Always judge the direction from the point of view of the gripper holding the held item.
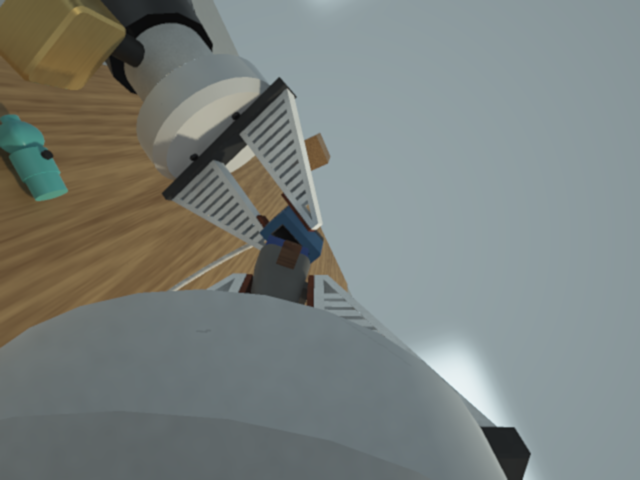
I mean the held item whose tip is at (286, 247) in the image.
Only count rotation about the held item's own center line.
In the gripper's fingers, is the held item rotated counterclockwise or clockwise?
clockwise
